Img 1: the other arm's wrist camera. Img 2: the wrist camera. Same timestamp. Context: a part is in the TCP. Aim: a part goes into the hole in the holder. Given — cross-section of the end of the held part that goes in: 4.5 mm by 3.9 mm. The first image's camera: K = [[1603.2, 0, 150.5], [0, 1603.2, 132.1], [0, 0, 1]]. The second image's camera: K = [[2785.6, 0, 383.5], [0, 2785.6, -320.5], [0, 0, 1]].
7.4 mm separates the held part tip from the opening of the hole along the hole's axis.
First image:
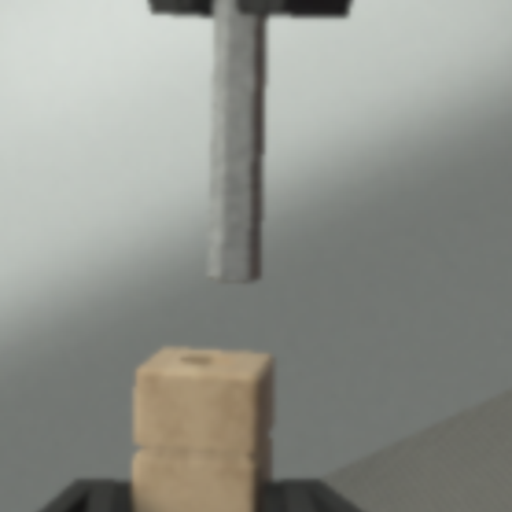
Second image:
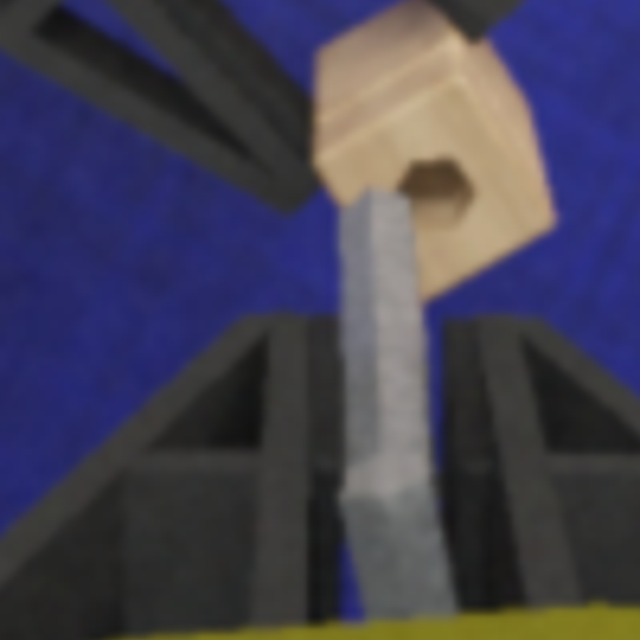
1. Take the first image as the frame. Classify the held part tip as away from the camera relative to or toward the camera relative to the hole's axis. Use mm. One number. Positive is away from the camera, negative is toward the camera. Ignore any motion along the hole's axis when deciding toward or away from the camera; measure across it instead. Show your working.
The first image: tip at (233, 279), hole at (207, 360)
The second image: tip at (377, 222), hole at (434, 194)
Let g be the gap along the axis, d the offset away from the first image's camera, and s the offset to the right in the first image
s ≈ 2.1 mm
In the first image it looks 6.8 mm out along the axis: 0.98 g + 0.18 d = 6.8
In the second image it looks 1.2 mm out along the axis: 0.33 g + 0.78 d + 0.53 s = 1.2
Solving: g = 7.5 mm, d = -3.1 mm
=> -3.1
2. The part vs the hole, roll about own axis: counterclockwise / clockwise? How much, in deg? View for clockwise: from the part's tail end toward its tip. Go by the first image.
Clockwise, 20°
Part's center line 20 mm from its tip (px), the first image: (240, 41)
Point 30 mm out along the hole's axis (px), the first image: (216, 11)
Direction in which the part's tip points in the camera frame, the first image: [-0.03, 1.00, 0.04]
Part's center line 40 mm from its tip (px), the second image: (394, 540)
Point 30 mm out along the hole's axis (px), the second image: (457, 396)
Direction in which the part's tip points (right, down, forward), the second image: [-0.02, -0.15, 0.99]
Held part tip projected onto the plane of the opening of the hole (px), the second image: (375, 179)
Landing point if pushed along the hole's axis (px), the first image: (231, 367)
